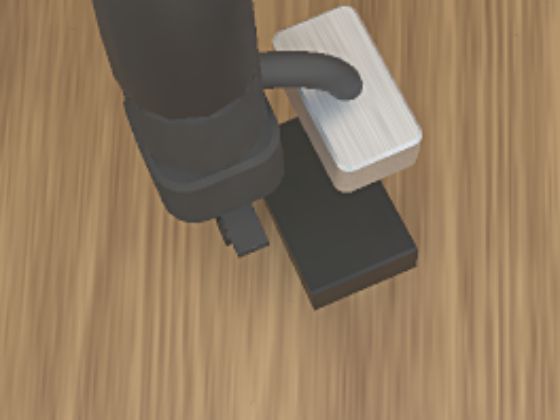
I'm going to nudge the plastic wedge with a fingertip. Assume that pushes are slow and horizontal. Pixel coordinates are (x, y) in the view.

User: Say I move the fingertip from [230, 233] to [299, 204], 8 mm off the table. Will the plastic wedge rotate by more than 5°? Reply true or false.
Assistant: true
